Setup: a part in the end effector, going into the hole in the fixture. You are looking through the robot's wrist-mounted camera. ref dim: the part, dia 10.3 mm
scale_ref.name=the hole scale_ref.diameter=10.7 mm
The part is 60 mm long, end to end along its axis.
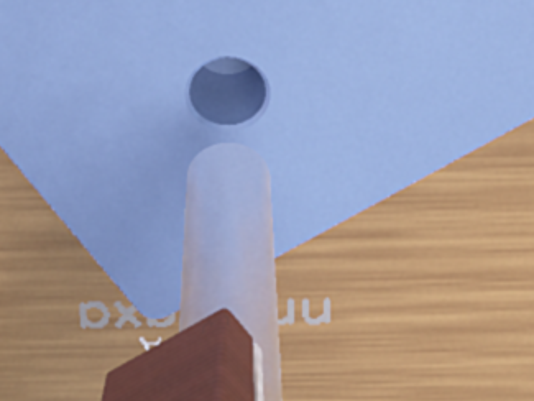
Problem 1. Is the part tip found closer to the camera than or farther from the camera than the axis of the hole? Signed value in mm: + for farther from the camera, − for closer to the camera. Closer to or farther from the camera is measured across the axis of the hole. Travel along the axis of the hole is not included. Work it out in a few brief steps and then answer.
Tip at (228, 175), hole at (227, 94)
Gap along the axis ≈ 19.1 mm
Pushed straight in, it lands at (228, 94)
Its miss has a component of 0.3 px farther from the camera
Scale that way ≈ 6.33 px/mm
Offset = 0.3 / 6.33 = 0.0 mm
So: 0.0

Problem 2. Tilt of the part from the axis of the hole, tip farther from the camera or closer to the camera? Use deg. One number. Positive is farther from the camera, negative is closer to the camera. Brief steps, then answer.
If it were straight, the part would be seen about 34° from end-on
It's seen about 34° from end-on
Its back end leans 34 - 34 = 0°
So: 0
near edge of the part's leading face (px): (228, 144)
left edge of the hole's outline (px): (189, 94)
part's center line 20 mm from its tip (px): (228, 283)
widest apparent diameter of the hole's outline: 77 px
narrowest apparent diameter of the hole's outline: 67 px
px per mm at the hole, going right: 7.2
